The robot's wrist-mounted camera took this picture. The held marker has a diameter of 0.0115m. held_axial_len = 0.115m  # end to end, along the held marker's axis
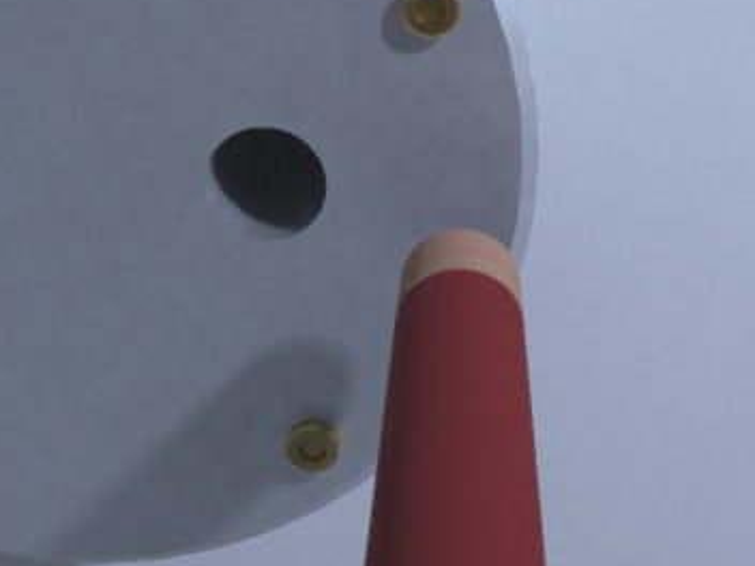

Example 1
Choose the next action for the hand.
Move the held marker 21 mm left and 2 mm toward the camera. Then push it straight in.
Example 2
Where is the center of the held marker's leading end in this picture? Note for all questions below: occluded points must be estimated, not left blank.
(460, 281)
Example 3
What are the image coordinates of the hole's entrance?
(265, 184)
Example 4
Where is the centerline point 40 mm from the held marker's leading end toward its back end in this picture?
(456, 490)
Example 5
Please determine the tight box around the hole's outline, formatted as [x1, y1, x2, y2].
[204, 127, 326, 240]
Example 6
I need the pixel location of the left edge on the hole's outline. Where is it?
(205, 172)
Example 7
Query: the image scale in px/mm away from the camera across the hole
9.3
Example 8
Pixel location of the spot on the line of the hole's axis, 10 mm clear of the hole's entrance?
(251, 216)
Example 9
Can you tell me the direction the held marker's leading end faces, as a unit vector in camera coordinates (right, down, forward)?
[-0.09, -0.32, 0.94]
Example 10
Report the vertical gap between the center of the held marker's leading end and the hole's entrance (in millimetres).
12 mm
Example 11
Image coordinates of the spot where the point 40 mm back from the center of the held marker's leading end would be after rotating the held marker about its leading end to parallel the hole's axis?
(456, 490)
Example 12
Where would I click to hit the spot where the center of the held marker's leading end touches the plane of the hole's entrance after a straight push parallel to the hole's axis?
(461, 240)
